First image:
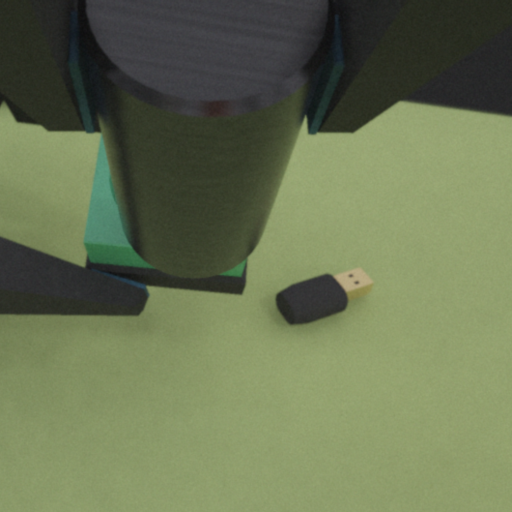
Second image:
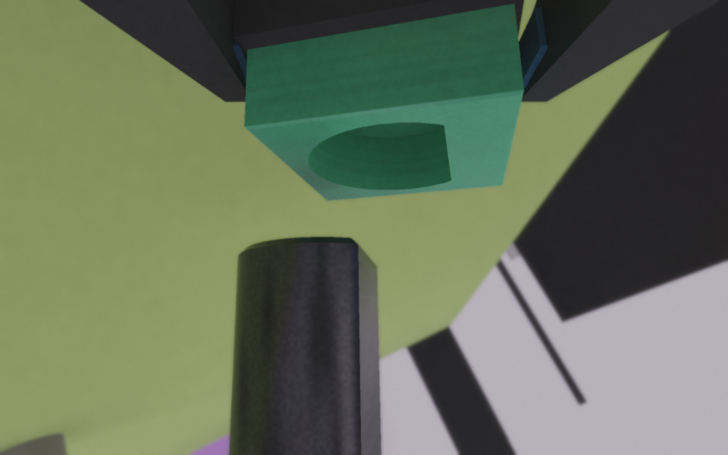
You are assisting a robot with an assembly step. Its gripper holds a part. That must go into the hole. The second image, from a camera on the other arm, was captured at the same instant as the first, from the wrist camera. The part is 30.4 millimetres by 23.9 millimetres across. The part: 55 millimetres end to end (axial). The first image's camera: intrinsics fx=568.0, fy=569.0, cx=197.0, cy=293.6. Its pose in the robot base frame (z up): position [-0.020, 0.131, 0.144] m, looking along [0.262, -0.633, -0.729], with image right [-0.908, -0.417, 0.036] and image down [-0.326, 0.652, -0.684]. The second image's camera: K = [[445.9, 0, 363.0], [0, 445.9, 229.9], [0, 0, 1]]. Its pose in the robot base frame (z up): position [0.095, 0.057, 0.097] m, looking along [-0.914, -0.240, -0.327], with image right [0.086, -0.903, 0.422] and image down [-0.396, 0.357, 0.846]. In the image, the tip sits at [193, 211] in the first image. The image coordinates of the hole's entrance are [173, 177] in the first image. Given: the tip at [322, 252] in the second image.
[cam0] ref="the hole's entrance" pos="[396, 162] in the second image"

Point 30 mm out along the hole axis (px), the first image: [173, 96]
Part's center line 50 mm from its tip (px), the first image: [205, 31]
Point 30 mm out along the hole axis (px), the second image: [403, 341]
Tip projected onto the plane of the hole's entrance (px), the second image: [322, 181]
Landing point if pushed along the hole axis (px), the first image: [191, 238]
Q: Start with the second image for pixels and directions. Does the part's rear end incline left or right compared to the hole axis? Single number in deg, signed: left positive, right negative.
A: 0
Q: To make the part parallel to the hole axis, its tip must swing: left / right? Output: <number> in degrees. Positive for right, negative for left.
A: 0
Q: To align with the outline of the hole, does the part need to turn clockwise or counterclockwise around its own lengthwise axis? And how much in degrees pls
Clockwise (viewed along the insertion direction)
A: Counterclockwise, 5 deg
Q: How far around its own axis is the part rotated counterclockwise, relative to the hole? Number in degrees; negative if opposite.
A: -5
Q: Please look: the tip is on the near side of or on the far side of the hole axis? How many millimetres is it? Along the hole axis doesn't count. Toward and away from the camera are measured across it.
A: Far side, 9 mm
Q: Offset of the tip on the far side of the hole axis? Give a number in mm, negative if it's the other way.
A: 9
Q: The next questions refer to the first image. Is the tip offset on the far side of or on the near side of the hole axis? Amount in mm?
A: Near side, 16 mm
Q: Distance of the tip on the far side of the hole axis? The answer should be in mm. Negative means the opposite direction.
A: -16
